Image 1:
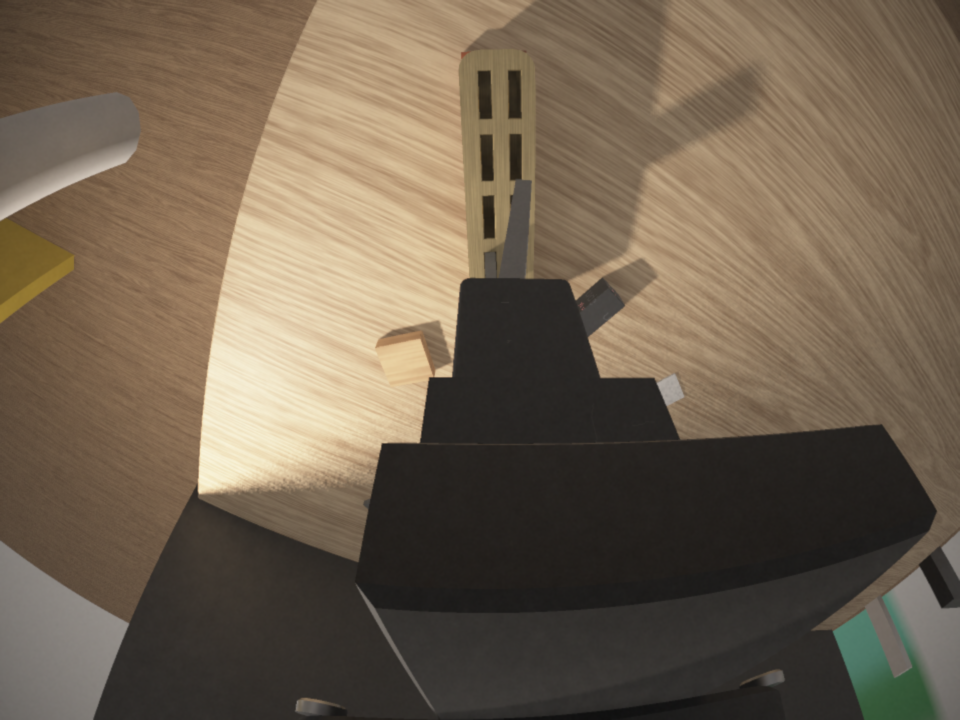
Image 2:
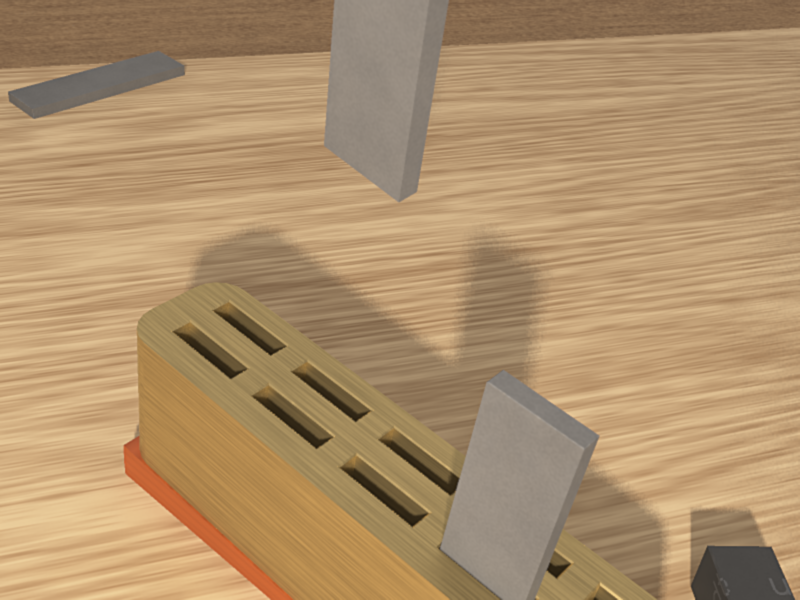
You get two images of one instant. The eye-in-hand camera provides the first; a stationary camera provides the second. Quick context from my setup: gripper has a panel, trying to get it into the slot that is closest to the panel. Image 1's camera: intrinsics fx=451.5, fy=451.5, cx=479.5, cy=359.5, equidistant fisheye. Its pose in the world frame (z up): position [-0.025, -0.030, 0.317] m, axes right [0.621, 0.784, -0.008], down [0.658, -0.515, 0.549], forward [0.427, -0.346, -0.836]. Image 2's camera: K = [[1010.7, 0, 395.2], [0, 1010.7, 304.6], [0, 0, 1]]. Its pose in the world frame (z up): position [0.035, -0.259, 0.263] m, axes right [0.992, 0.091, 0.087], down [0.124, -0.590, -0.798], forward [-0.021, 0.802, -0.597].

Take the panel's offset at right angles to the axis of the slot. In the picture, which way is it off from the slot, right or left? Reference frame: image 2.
right

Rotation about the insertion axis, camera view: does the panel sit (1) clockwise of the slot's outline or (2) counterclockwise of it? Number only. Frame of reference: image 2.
1

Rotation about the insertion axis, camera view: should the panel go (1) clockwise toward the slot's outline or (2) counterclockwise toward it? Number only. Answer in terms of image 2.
2

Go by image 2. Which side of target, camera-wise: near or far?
Near.

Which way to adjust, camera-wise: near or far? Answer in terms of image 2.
Far.

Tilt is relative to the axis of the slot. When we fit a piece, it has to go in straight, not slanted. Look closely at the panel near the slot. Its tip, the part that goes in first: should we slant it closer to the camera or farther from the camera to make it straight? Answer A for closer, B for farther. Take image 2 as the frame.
A

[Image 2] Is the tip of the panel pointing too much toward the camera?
No
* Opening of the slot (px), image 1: (515, 157)
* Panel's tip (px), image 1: (522, 210)
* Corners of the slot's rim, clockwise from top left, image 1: (509, 134), (522, 134), (522, 180), (510, 180)
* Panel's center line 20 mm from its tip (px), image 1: (519, 232)
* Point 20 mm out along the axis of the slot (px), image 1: (518, 165)
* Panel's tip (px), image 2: (369, 169)
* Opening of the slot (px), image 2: (330, 389)
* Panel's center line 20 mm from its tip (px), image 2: (377, 100)
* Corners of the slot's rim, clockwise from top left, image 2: (291, 370), (307, 360), (371, 409), (355, 420)
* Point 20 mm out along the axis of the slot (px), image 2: (338, 339)
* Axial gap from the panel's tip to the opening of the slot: 80.0 mm
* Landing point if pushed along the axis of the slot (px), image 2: (334, 402)
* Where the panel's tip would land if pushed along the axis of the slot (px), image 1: (510, 165)
